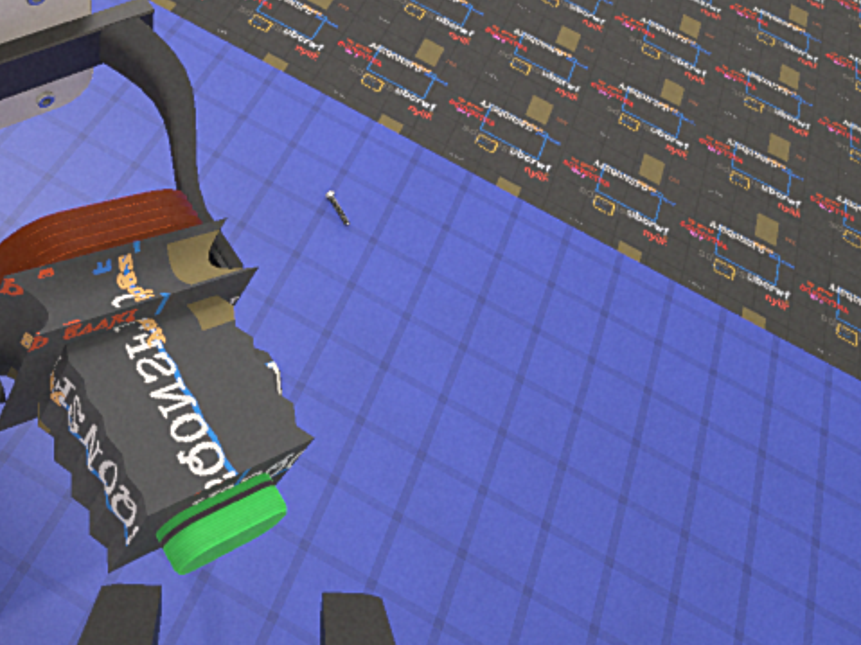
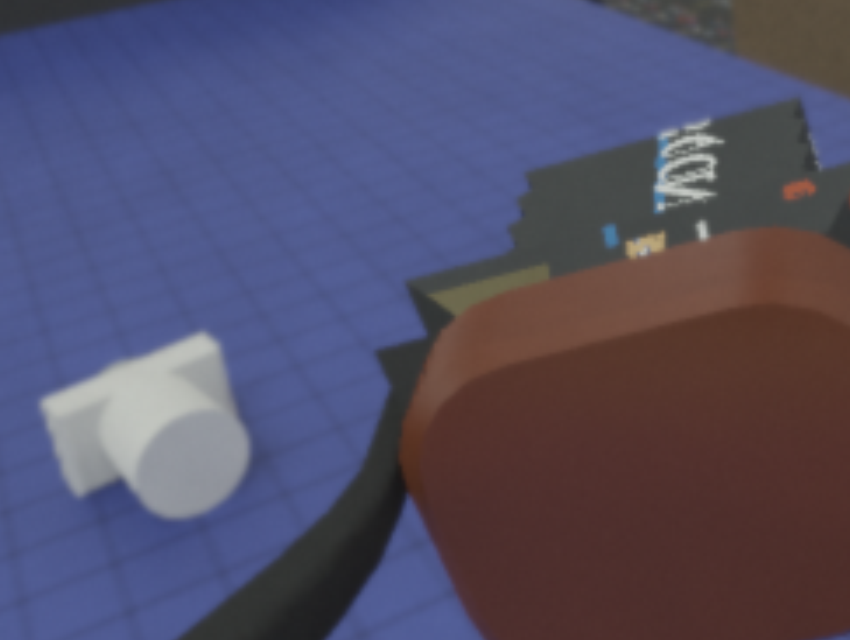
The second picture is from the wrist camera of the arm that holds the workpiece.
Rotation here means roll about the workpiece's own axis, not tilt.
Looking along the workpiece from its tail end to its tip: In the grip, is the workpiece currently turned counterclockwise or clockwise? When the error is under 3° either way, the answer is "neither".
Counterclockwise

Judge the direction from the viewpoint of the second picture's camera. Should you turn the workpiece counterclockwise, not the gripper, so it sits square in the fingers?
No

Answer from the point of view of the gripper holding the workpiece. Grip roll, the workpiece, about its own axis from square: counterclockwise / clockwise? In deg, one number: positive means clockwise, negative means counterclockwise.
-18

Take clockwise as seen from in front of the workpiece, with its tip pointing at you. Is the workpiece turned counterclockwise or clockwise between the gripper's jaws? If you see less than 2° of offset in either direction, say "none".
Clockwise
